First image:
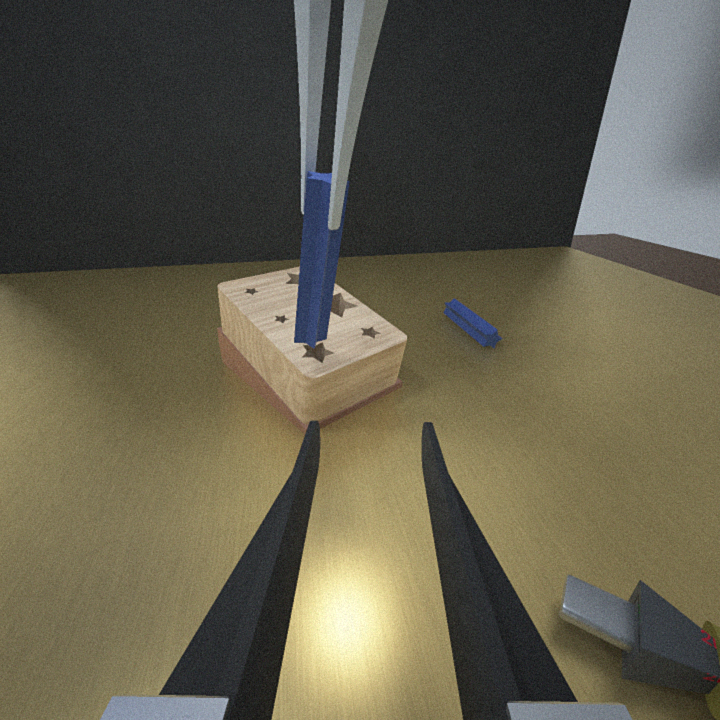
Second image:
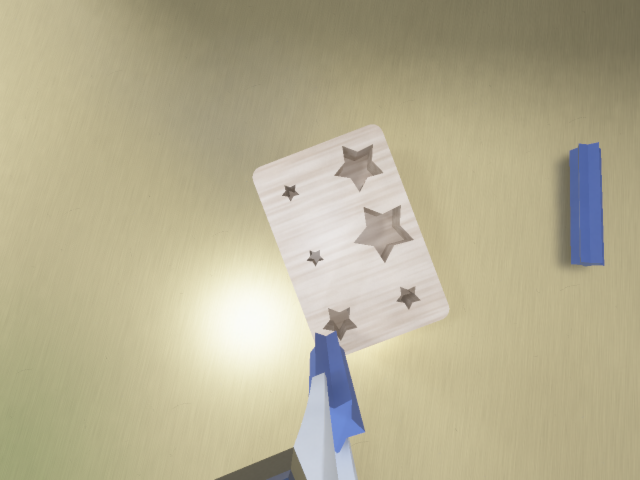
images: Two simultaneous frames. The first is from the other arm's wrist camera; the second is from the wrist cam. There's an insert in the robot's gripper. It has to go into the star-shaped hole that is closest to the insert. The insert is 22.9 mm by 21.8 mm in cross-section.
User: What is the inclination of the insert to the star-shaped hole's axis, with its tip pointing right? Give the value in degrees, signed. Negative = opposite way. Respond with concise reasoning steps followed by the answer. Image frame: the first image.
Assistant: Tip at (308, 337)
50 mm back along its center line: (316, 270)
If it were straight, that would be at (313, 269)
The difference has a component of 3.2 px right
At about 1.7 px/mm, that's 3.2 / 1.7 = 1.9 mm
Its rear end leans asin(1.9 / 50) = 2° that way, so its tip points left
Answer: -2
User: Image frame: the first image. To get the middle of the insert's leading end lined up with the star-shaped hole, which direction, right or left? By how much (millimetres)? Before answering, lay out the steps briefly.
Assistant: Tip at (308, 337), star-shaped hole at (316, 351)
Gap along the axis ≈ 21.4 mm
Pushed straight in, it lands at (307, 362)
Its miss has a component of 8.8 px left
Scale that way ≈ 1.39 px/mm
Offset = 8.8 / 1.39 = 6.3 mm
Answer: right, 6.3 mm
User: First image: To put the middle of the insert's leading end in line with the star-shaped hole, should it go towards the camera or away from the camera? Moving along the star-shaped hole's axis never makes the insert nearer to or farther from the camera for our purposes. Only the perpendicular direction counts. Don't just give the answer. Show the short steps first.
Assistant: The first image: tip at (308, 337), star-shaped hole at (316, 351)
The second image: tip at (326, 345), star-shaped hole at (339, 322)
Let g be the gap along the axis, d the offset away from the first image's camera, and s the offset to the right in the first image
s ≈ -6.3 mm
In the first image it looks 9.0 mm out along the axis: 0.79 g + 0.61 d + 0.01 s = 9.0
In the second image it looks 13.6 mm out along the axis: 0.22 g - 0.88 d + 0.41 s = 13.6
Solving: g = 21.5 mm, d = -13.0 mm
Answer: away
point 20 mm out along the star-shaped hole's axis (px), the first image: (318, 329)
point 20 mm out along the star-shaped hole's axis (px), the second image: (340, 329)
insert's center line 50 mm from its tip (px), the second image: (329, 374)
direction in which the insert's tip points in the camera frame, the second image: [-0.02, -0.02, 1.00]
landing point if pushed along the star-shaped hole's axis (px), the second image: (326, 337)
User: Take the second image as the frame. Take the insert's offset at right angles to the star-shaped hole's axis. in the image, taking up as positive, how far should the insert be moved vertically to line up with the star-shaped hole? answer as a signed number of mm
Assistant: +10.7 mm
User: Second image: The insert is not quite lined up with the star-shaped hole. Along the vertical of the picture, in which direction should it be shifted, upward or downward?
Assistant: Upward
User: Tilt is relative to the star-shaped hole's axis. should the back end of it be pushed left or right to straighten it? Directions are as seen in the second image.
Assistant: left
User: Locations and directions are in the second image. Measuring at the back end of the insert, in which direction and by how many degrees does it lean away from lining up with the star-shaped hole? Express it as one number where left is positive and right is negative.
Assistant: -2°
